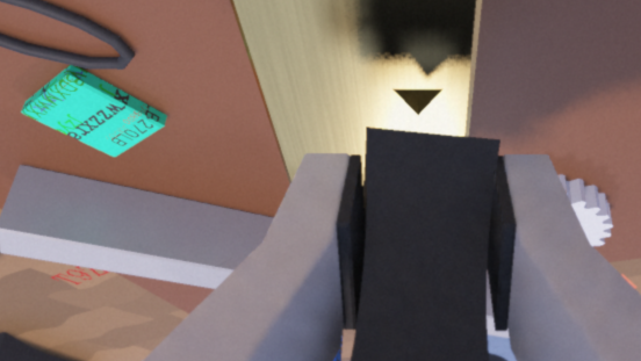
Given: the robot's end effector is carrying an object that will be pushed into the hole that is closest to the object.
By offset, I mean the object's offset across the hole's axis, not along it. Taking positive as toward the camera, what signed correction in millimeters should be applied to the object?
+2.8 mm

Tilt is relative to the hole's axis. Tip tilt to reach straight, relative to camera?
2° toward the camera.

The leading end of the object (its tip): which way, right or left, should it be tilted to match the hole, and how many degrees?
Left, 3°

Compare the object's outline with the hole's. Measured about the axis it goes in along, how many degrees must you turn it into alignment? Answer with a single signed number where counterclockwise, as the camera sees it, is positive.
+6 degrees

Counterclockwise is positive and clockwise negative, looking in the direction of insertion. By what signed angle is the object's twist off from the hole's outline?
-6°

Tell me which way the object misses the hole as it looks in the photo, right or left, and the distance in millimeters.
Right, 2.1 millimeters

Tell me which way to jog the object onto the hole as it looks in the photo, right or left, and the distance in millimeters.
Left, 2.1 millimeters

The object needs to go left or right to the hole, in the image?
Left
